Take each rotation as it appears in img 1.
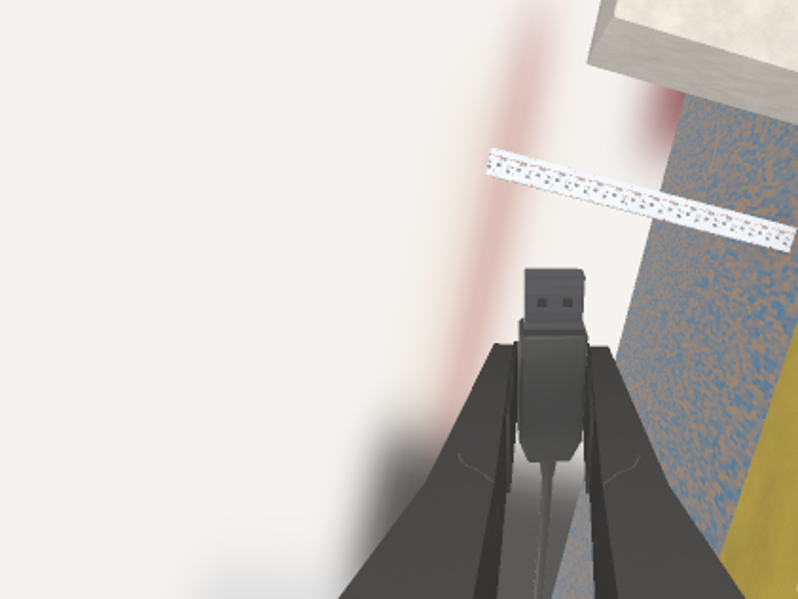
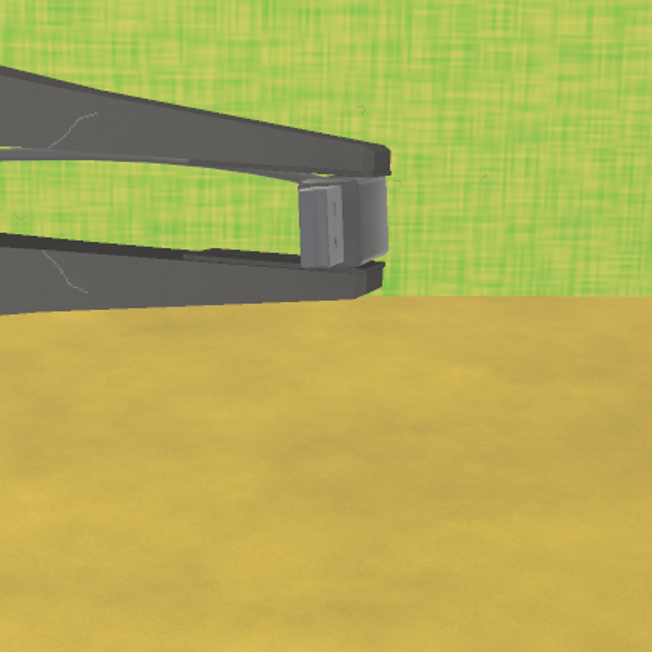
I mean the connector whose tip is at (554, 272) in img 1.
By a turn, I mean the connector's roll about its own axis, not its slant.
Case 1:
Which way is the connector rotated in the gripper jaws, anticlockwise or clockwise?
Anticlockwise

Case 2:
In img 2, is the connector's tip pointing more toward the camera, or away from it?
Toward
